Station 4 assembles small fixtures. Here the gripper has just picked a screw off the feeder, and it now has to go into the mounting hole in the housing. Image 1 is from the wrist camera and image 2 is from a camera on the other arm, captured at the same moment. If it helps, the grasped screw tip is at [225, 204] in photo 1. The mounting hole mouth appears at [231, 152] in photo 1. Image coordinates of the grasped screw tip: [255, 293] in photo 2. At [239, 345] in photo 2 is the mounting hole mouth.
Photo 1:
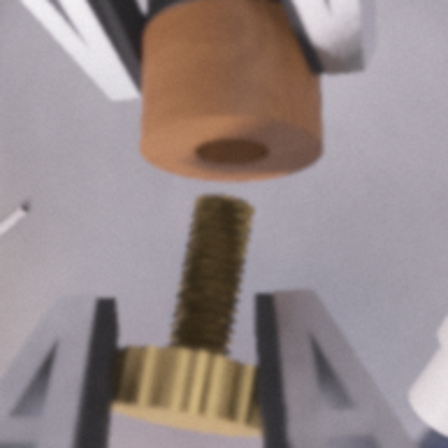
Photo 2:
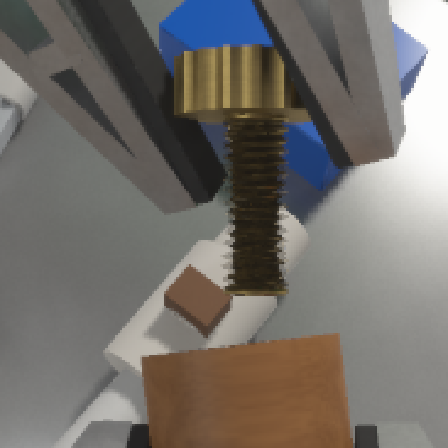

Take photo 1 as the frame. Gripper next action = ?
Tilt the screw's tail end 9 degrees right and 2 degrees to the far side, pivoting on its tip. Shift the screw 1 mm right and 3 mm to the near side. Then guide it straight in.
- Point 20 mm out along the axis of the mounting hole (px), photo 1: [230, 311]
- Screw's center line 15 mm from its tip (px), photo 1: [204, 319]
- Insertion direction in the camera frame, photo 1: [0.02, -0.94, 0.34]
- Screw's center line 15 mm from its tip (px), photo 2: [255, 165]
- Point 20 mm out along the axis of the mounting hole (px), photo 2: [219, 172]
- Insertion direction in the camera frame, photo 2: [0.12, 0.99, -0.02]
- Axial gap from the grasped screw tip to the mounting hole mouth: 6 mm
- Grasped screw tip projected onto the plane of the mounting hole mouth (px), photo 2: [261, 342]
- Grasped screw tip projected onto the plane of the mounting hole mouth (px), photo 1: [225, 161]
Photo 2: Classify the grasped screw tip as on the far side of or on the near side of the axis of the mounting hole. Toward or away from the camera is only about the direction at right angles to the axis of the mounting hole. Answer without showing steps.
Far side
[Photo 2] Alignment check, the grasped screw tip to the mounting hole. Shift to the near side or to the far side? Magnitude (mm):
Near side, 2 mm
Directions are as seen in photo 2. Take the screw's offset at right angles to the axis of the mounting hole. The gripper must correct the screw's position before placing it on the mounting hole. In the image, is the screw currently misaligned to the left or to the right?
To the right
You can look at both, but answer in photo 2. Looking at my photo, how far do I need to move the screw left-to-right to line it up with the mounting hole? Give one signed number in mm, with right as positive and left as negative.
-3 mm
